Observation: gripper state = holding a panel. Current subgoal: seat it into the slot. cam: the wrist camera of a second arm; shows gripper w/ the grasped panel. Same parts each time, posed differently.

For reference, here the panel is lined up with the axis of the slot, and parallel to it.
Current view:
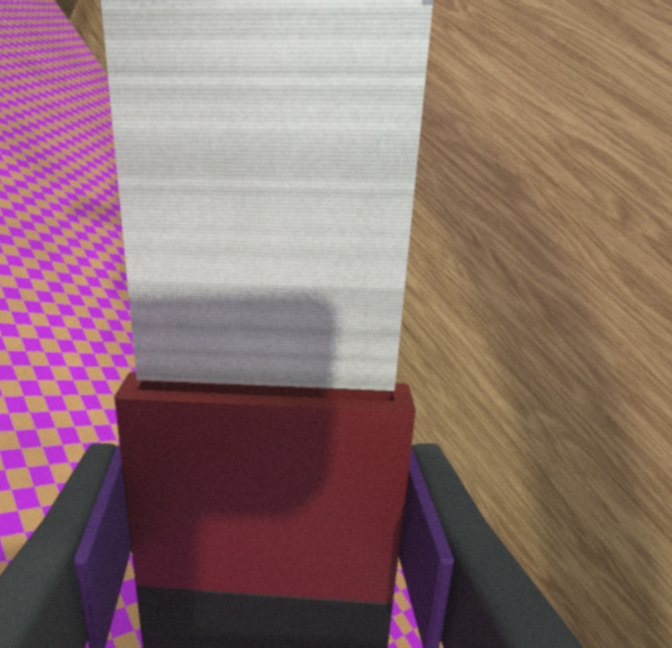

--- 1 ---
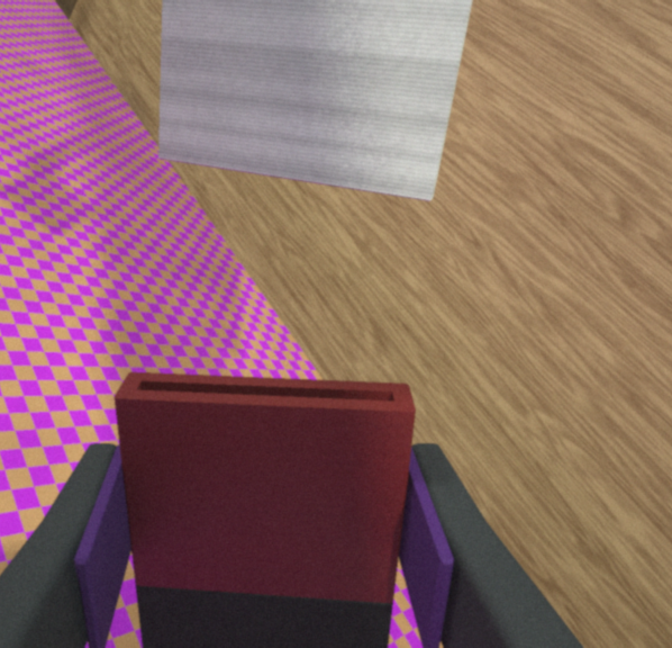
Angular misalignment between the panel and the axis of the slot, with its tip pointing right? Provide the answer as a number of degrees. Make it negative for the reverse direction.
-5
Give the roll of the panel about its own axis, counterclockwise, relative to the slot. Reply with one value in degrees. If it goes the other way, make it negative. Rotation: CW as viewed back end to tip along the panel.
-17
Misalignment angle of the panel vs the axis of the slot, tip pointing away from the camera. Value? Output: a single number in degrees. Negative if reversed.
-1

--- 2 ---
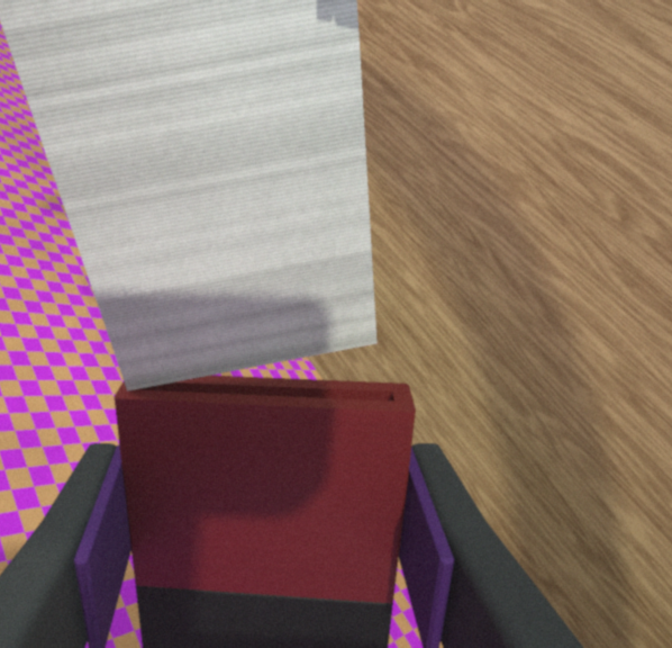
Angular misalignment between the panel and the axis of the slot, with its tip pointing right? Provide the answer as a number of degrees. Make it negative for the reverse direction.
+9
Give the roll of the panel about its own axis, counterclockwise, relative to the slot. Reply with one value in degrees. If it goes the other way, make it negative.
+11
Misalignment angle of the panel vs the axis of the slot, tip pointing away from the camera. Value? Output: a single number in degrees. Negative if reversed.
+9

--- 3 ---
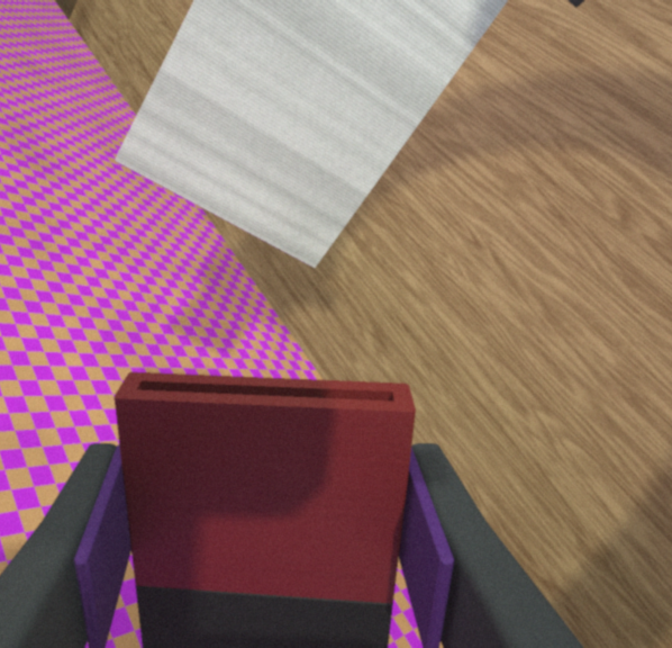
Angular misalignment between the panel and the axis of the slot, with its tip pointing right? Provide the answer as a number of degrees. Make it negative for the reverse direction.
-32
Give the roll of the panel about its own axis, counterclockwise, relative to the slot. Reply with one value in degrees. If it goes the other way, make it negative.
+13
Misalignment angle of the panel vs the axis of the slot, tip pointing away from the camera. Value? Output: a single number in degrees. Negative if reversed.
+7

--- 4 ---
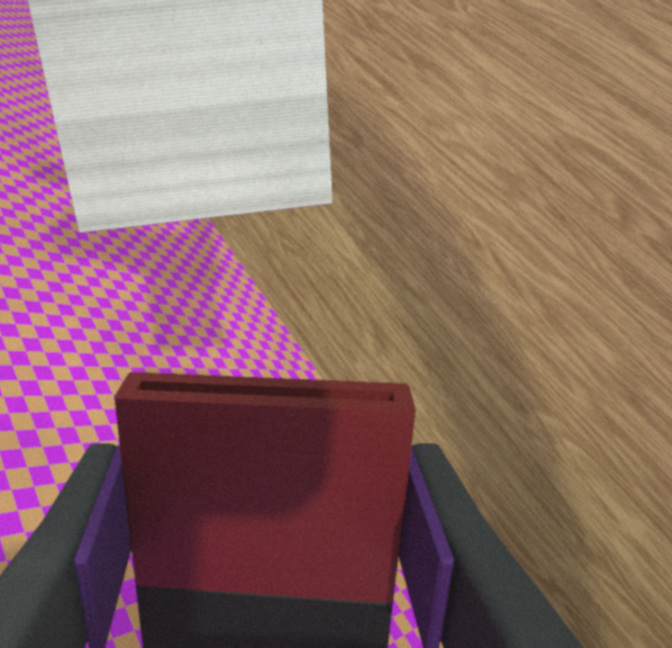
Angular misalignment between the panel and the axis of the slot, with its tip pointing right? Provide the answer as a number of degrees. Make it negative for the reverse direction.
+5
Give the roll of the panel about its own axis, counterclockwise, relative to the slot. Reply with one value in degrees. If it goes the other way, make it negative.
+10
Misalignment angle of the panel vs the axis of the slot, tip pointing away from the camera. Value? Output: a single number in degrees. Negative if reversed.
0
